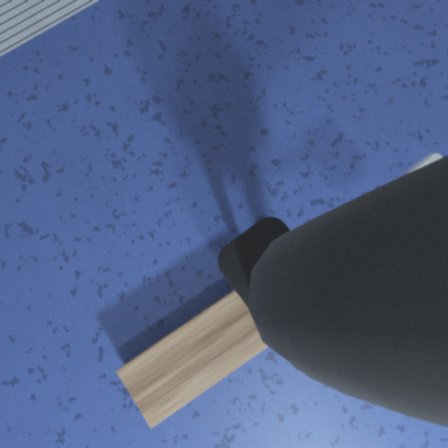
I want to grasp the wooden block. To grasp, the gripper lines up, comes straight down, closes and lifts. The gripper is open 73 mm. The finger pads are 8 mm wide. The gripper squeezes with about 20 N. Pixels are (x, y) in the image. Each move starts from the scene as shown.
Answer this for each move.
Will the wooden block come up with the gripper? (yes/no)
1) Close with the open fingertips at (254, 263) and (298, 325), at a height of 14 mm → no
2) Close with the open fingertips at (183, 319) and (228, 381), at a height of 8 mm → yes
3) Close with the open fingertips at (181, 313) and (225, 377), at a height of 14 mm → yes
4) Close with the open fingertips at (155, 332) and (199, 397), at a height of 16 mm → yes
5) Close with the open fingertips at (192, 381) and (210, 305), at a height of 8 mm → no
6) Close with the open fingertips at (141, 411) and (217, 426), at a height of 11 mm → no
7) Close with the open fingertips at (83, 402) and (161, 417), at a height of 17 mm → no
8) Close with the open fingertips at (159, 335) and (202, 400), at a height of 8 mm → yes
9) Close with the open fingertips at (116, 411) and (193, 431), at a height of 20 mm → no
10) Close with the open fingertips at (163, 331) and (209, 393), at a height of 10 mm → yes
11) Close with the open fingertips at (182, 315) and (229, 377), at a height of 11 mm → yes
